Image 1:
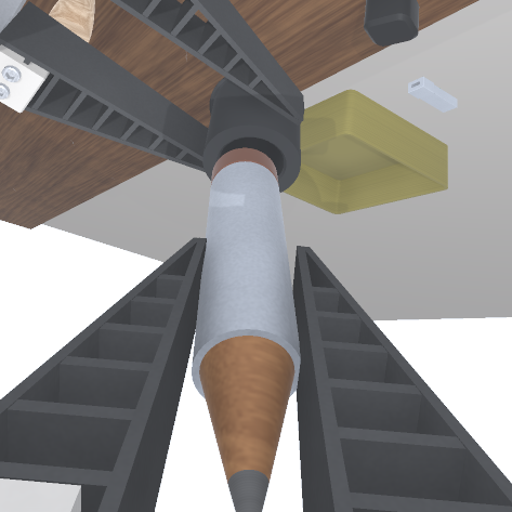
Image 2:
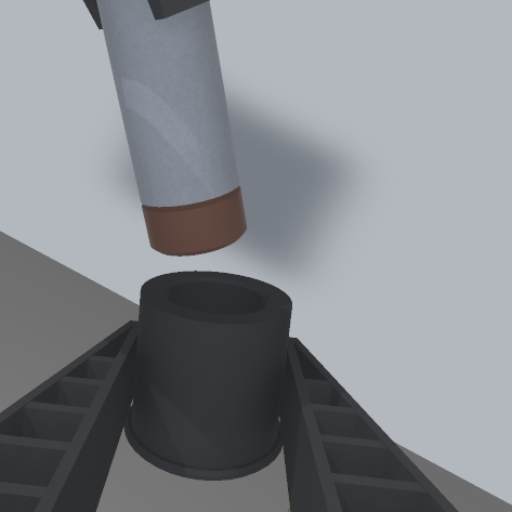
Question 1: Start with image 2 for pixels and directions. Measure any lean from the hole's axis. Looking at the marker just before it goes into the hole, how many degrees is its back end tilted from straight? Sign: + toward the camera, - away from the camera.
+6°

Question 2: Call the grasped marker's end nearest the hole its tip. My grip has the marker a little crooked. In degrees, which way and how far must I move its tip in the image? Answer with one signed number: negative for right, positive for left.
15°

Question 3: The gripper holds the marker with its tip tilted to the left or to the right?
The tip is tilted to the right.

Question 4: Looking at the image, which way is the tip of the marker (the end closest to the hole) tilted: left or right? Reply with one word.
right

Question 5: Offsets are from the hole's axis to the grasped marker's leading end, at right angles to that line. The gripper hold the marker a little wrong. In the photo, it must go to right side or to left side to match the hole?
Right side

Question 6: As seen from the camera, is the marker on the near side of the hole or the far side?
near

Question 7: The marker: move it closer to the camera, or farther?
Farther

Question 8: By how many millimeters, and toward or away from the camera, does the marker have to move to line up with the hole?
4.8 mm away from the camera.
